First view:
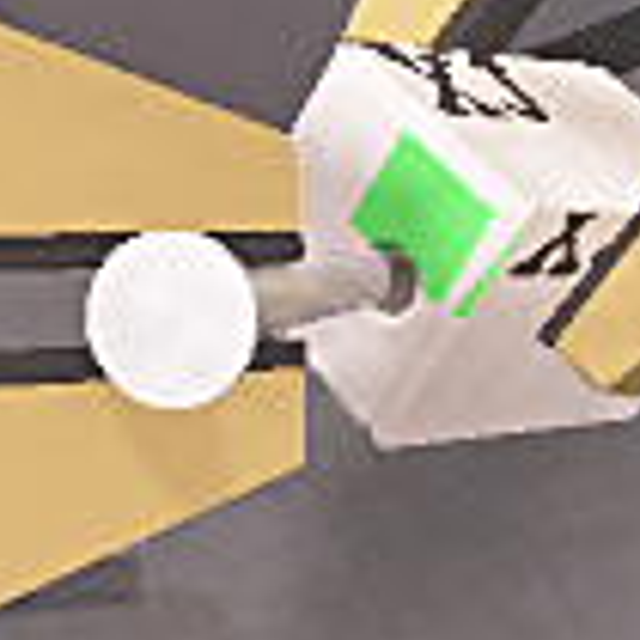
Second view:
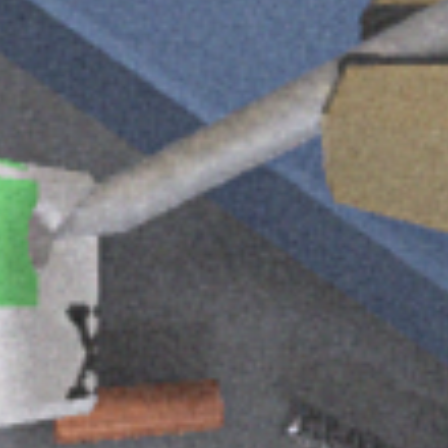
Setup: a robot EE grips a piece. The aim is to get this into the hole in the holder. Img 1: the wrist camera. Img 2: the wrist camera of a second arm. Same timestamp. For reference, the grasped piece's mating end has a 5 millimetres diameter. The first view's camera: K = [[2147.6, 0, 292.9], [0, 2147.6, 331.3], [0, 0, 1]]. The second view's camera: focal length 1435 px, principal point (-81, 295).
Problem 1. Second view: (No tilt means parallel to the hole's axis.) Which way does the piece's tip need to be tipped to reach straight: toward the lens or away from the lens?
Toward the lens, by 12°.
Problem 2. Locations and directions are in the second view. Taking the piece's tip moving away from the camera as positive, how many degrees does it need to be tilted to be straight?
-12°
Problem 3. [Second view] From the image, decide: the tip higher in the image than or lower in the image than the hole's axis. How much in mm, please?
0 mm
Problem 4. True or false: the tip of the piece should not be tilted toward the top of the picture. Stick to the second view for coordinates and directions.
False
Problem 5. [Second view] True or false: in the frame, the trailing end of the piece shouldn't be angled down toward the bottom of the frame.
False
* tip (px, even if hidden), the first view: (384, 272)
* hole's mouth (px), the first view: (385, 283)
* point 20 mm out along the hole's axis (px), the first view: (234, 286)
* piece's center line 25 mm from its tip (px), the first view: (303, 290)
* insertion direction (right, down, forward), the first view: [0.64, -0.03, 0.77]
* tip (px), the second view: (53, 236)
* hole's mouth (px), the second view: (46, 239)
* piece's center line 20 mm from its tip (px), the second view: (215, 153)
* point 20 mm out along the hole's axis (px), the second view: (240, 234)
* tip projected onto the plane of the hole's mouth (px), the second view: (40, 237)
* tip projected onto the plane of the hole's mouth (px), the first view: (394, 272)
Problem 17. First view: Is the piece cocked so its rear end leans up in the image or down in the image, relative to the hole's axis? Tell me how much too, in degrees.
3 degrees down
